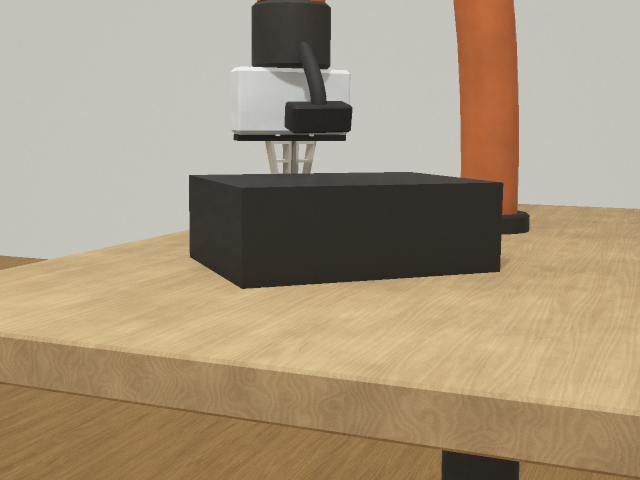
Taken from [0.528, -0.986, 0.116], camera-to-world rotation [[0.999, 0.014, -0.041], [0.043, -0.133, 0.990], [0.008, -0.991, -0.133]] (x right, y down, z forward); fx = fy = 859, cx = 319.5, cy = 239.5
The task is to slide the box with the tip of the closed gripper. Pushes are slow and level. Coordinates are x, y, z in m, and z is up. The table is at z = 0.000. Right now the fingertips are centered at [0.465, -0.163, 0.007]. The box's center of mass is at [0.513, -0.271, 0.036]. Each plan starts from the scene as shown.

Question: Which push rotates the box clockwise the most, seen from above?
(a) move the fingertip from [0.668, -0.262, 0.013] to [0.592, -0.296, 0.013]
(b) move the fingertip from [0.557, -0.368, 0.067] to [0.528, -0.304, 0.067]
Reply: (a)
